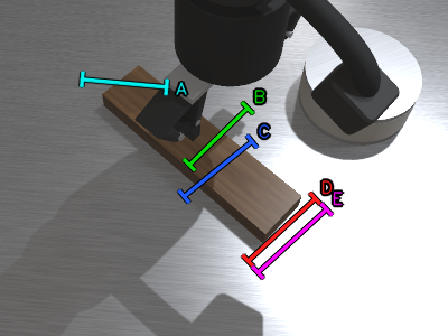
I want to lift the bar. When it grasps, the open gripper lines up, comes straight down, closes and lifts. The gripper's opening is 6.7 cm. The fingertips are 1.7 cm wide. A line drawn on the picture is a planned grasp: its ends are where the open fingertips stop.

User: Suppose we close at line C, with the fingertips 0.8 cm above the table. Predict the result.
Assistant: It's held firmly, and lifts cleanly.
